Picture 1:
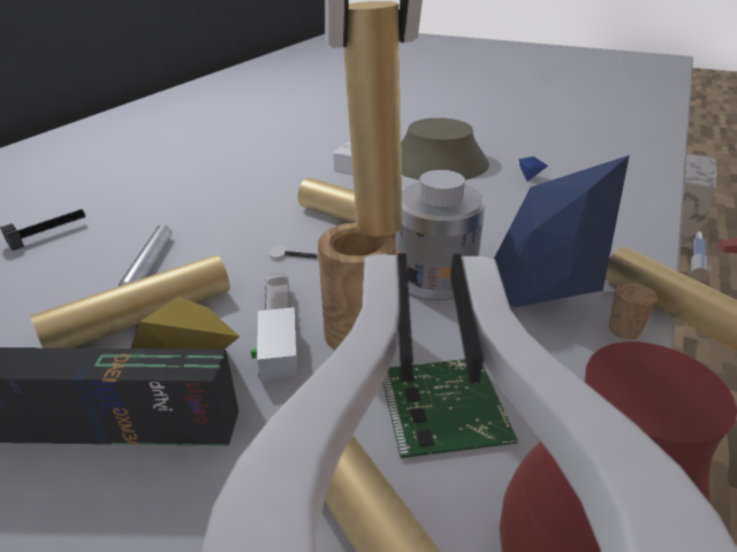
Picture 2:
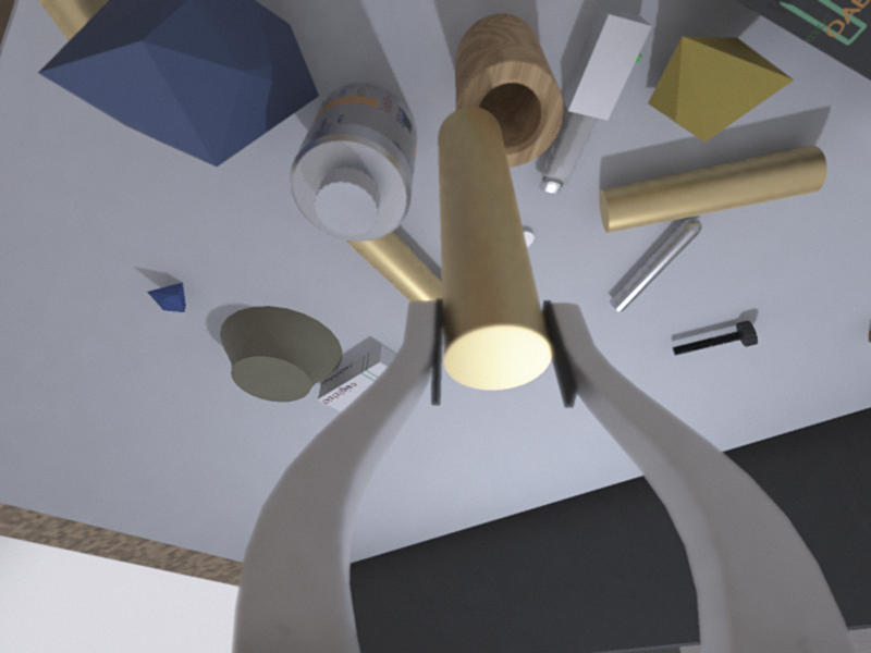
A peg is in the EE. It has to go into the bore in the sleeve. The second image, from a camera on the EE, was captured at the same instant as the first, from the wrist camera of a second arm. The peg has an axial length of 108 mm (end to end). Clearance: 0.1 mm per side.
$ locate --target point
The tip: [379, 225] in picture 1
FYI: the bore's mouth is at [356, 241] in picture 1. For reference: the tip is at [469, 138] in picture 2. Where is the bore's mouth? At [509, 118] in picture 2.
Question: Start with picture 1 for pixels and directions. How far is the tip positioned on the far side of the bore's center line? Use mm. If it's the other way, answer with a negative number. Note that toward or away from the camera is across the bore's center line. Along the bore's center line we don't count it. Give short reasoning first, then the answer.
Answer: Picture 1: tip at [379, 225], bore at [356, 241]
Picture 2: tip at [469, 138], bore at [509, 118]
Let g be the gap along the axis, d the offset away from picture 1's camera, and s the offset to the right in picture 1
s ≈ 12.1 mm
In picture 1 it looks 8.5 mm out along the axis: 0.86 g + 0.51 d - 0.01 s = 8.5
In picture 2 it looks -16.6 mm across the axis (right is positive): -0.61 d - 0.79 s = -16.6
Solving: g = 3.2 mm, d = 11.5 mm
Answer: 11.5

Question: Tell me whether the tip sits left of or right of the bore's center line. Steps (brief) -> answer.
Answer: Tip at [379, 225], bore at [356, 241]
Gap along the axis ≈ 3.3 mm
Pushed straight in, it lands at [379, 230]
Its miss has a component of 22.5 px right
Scale that way ≈ 1.86 px/mm
Offset = 22.5 / 1.86 = 12.1 mm
Answer: Right

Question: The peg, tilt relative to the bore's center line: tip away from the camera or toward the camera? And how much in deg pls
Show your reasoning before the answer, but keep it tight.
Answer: If it were straight, the peg would be seen about 61° from end-on
It's seen about 62° from end-on
Its rear end leans 62 - 61 = 1° away from the camera, so its tip points toward the camera
Answer: Toward, 1°

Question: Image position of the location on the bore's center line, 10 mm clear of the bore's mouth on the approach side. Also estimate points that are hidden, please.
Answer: [356, 224]

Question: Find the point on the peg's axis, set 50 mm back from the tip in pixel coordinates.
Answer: [375, 135]

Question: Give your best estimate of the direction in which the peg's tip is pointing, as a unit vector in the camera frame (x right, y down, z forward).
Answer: [0.05, 0.84, 0.55]

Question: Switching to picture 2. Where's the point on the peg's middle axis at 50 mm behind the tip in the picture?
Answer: [478, 214]

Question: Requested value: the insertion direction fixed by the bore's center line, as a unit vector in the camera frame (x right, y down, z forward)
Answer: [0.01, -0.73, 0.69]

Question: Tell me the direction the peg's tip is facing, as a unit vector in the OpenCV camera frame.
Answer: [-0.02, -0.75, 0.66]

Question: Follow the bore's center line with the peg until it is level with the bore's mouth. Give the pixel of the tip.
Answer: [469, 135]
